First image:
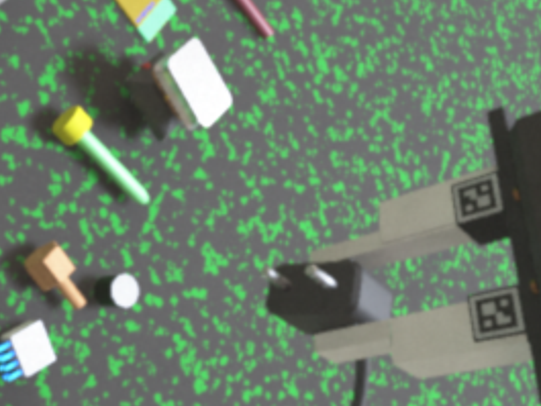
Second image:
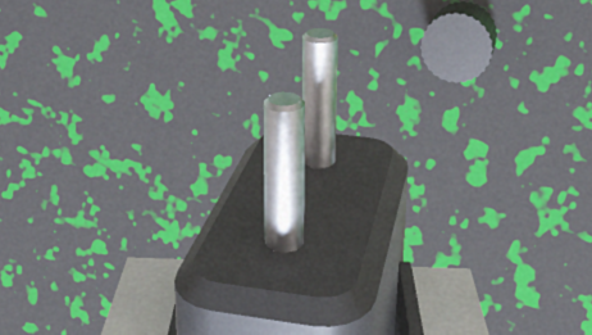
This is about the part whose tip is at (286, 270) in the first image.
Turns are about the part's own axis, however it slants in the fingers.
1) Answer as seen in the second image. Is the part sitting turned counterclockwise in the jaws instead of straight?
no
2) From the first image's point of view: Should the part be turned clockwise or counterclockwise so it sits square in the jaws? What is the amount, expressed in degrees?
counterclockwise, 11.7 degrees
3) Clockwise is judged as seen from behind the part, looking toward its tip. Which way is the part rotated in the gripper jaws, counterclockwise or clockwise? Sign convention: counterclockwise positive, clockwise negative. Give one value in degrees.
11.7
